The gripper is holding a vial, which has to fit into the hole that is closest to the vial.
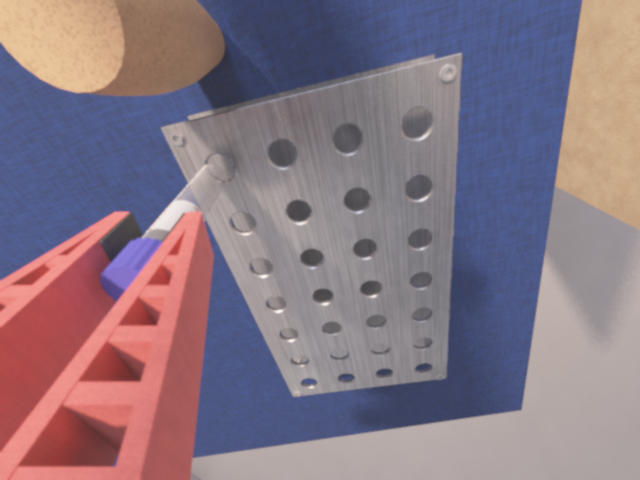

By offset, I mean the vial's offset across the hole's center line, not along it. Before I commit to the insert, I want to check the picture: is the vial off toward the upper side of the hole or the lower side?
It's off toward the lower side in the picture.

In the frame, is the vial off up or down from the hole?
down

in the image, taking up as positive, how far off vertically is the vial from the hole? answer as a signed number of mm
-1 mm

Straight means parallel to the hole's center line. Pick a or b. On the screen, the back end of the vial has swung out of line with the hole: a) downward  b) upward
a
